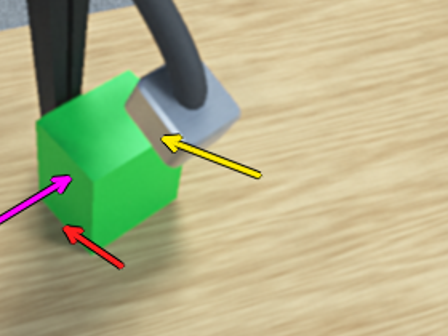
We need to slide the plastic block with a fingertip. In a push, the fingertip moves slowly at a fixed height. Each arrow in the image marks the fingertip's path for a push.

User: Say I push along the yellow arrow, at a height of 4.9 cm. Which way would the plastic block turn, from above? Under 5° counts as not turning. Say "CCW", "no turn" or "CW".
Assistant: CCW
